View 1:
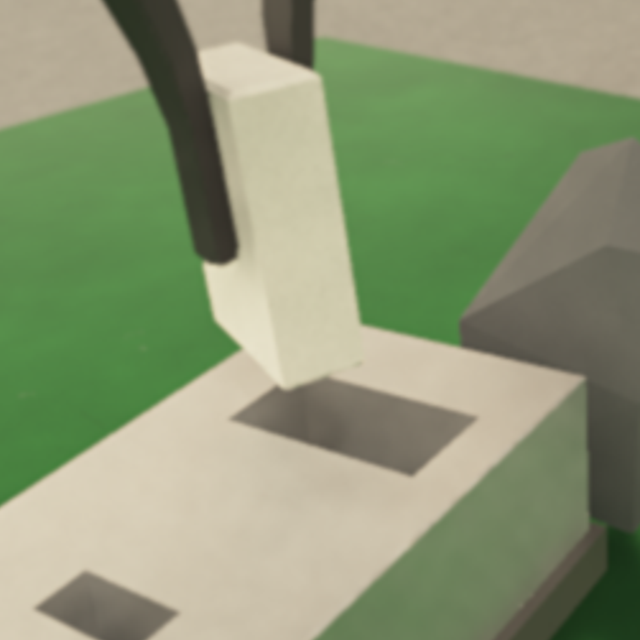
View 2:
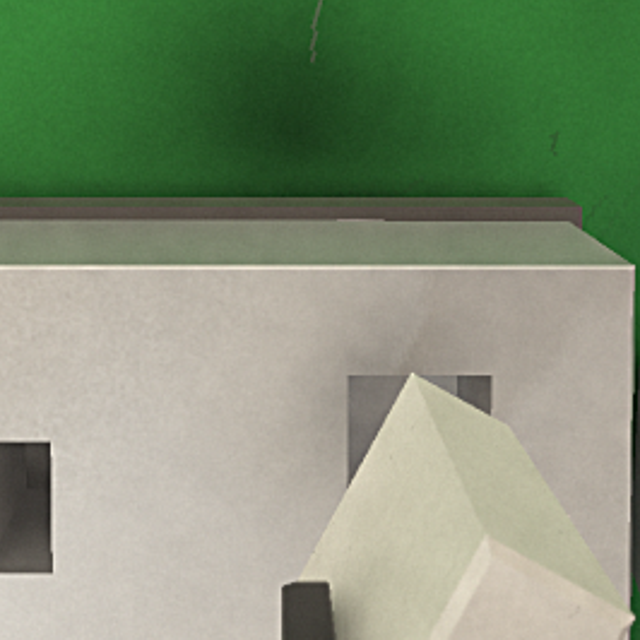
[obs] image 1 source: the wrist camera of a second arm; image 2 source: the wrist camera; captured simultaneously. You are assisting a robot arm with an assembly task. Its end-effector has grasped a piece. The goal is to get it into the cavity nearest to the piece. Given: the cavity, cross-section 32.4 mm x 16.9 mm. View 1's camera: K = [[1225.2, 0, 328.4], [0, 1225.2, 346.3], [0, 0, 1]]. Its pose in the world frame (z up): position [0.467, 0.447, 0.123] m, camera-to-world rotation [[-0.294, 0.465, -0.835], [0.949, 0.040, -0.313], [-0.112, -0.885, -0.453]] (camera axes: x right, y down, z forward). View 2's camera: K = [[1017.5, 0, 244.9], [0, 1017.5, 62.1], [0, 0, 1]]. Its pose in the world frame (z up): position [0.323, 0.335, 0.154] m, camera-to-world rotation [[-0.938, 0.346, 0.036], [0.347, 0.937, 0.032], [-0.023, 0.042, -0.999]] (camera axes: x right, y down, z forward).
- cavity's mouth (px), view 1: (350, 418)
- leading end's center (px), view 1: (287, 344)
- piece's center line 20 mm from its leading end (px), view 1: (261, 208)
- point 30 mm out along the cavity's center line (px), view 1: (326, 221)
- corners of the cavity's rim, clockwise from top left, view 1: (226, 419), (298, 368), (480, 417), (412, 477)
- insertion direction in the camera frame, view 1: [0.11, 0.88, 0.45]
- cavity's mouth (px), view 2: (419, 510)
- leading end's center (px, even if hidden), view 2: (397, 508)
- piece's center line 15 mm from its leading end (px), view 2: (417, 579)
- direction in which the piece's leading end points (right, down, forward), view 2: [0.03, 0.01, 1.00]
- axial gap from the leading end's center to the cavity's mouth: 12 mm
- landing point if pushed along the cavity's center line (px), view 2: (383, 458)
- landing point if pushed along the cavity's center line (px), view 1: (298, 421)
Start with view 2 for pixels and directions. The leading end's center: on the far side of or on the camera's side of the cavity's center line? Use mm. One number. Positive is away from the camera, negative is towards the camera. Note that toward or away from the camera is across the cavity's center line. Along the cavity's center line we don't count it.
-7
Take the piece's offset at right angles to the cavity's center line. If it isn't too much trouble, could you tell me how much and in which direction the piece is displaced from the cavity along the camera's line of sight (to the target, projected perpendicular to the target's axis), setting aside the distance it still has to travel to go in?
7 mm toward the camera
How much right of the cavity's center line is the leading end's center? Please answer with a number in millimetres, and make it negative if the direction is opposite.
-2
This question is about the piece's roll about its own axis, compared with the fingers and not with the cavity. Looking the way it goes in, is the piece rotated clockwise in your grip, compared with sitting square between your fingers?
Yes
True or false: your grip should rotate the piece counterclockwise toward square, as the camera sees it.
True
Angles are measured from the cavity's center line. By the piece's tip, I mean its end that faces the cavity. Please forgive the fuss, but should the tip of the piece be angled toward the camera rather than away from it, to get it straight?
Yes
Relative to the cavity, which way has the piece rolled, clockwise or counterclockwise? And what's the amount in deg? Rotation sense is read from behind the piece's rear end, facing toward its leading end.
29° clockwise
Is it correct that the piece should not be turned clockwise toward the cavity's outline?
Yes
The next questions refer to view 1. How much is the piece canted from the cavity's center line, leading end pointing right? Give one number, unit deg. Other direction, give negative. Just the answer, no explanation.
2
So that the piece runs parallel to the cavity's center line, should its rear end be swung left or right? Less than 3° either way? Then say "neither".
neither
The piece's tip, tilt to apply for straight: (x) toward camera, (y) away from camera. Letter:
y
